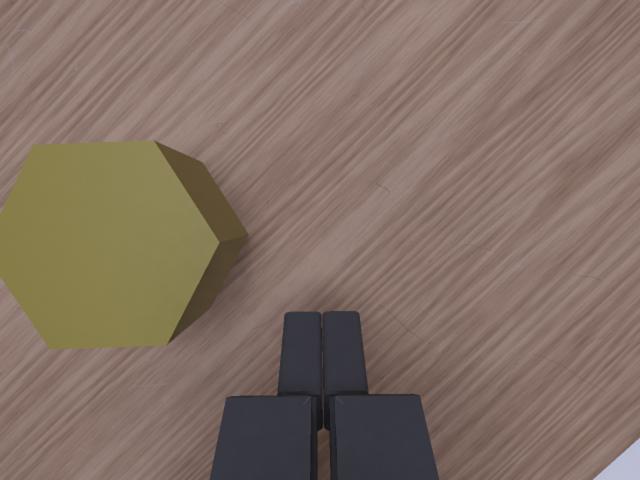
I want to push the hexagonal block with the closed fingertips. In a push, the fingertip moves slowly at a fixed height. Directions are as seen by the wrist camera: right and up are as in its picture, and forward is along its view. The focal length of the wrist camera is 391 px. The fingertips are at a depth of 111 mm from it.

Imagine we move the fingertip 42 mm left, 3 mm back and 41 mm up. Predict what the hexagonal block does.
It slides, and turns counterclockwise by about 35° (seen from above).

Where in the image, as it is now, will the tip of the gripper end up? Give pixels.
(171, 186)
